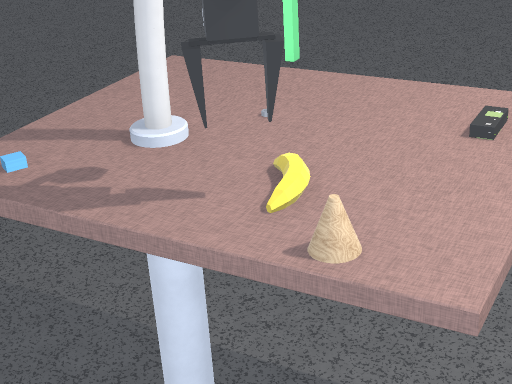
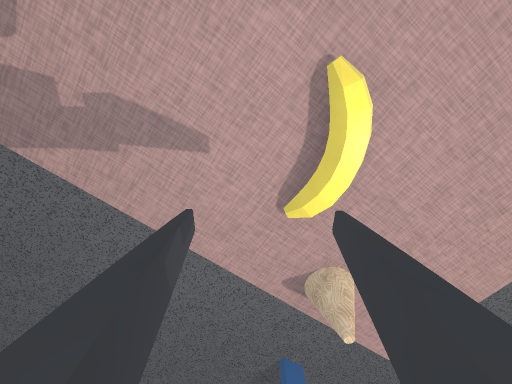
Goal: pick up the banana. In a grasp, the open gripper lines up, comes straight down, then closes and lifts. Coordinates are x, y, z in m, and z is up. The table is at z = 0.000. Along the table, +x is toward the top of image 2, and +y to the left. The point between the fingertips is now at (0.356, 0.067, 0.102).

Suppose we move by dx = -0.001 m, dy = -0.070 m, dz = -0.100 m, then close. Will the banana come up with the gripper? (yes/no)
yes

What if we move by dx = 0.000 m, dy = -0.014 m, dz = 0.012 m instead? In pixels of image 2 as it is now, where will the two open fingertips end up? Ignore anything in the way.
(216, 232) and (370, 233)

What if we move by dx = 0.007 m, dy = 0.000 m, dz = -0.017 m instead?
(200, 195) and (325, 196)

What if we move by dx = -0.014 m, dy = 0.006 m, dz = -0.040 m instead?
(202, 207) and (305, 208)

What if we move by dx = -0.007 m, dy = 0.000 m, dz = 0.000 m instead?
(195, 231) and (331, 232)

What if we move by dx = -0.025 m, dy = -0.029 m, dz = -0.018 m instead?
(248, 238) and (363, 239)

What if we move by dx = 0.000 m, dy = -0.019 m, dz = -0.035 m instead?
(234, 193) and (345, 195)

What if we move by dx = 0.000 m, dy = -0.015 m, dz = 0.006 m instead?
(220, 225) and (366, 226)
